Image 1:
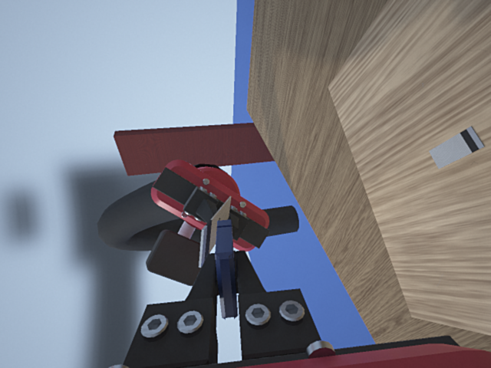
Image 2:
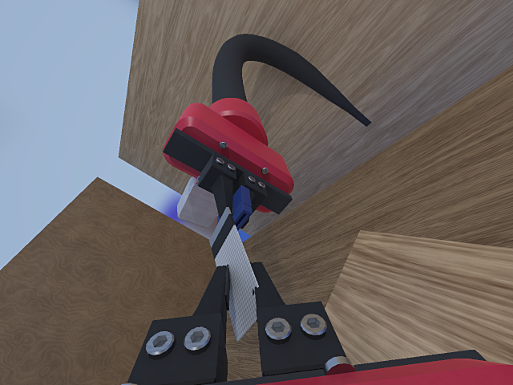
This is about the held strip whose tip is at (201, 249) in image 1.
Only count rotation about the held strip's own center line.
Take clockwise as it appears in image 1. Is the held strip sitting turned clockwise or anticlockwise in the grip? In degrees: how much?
28.8° anticlockwise

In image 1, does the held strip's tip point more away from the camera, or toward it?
Toward

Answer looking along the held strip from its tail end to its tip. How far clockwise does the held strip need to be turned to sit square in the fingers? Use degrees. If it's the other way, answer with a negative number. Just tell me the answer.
-28.8
